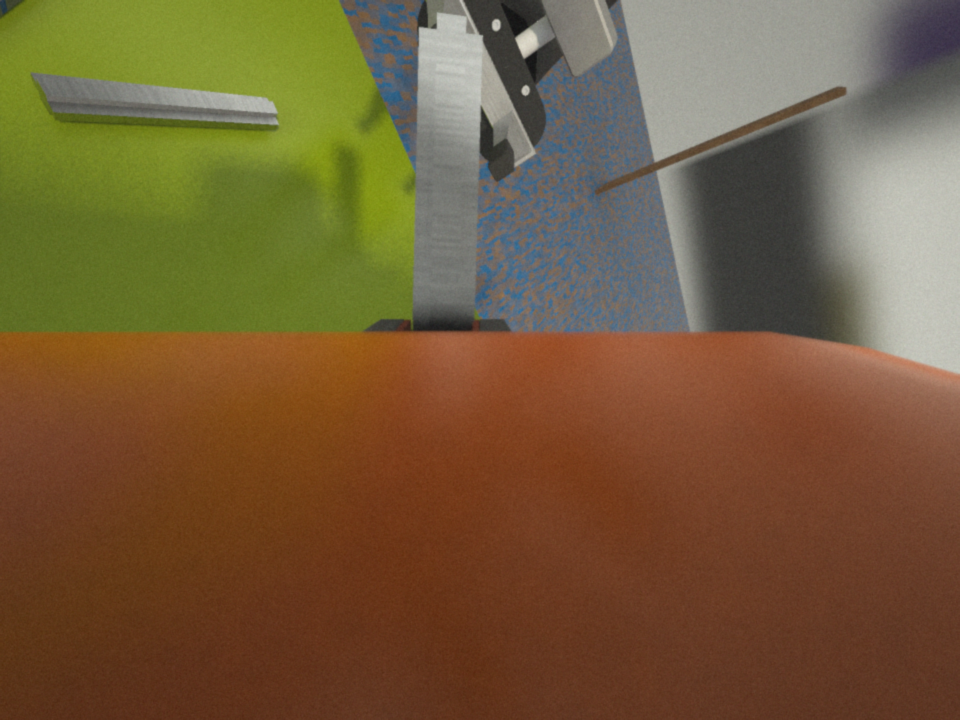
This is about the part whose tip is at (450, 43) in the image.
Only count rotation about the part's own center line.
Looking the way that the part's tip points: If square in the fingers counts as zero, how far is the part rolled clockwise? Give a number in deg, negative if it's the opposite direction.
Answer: 6
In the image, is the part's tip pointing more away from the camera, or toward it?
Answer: Away
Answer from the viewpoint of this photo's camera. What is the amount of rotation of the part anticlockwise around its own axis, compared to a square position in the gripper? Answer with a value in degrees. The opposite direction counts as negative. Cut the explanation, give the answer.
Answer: -6
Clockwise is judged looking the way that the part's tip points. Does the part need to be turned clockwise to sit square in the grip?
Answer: No
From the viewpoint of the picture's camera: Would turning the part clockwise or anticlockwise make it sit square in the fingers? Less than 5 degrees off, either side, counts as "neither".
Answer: Anticlockwise
